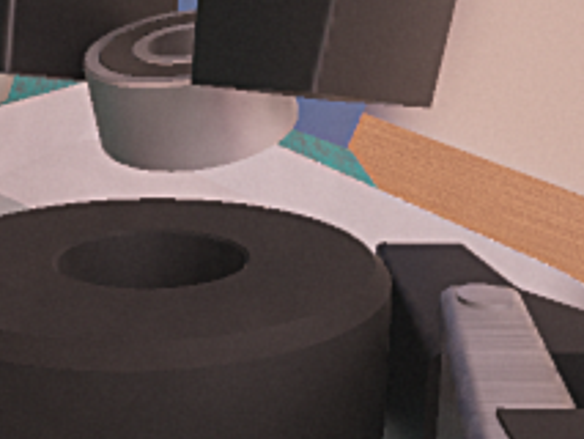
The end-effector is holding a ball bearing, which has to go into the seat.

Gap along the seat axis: 13.8 mm
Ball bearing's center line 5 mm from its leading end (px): (190, 71)
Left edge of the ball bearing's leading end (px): (100, 136)

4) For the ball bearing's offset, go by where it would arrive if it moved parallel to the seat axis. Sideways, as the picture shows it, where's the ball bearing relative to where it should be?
Too far right

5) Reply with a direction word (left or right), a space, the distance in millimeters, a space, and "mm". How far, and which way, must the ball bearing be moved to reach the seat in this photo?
left 4.3 mm
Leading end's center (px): (198, 122)
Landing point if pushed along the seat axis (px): (197, 271)

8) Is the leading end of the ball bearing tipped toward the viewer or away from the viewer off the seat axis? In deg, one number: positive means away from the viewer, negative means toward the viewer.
+17
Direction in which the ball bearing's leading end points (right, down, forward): [0.12, 0.89, 0.45]
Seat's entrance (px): (152, 255)

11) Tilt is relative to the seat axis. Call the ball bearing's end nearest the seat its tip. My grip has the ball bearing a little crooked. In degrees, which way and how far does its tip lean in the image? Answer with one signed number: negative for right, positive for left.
-10°

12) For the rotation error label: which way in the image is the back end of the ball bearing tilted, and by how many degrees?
Left, 10°

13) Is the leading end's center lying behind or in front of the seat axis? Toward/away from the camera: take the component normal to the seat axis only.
In front
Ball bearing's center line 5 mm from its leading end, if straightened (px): (199, 66)
